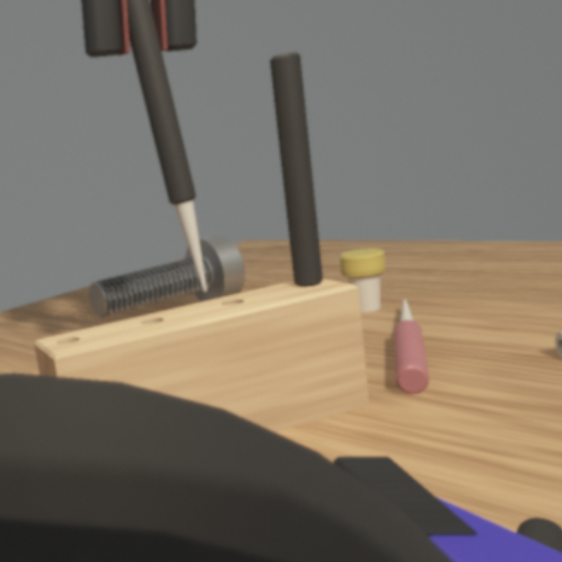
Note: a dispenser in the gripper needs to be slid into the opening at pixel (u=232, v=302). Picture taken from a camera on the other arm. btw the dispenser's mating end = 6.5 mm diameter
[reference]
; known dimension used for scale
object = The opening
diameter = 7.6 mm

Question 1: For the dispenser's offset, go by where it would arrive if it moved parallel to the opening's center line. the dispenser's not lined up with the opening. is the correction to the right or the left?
to the right
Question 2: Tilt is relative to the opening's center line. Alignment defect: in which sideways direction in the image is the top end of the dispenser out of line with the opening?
Left
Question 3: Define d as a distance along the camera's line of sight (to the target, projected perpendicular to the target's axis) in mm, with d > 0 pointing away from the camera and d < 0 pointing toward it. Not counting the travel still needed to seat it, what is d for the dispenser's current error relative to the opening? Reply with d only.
16.6
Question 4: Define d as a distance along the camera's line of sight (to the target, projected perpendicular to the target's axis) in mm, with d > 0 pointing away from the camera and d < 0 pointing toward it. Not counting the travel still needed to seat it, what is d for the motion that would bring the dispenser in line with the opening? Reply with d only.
-16.6
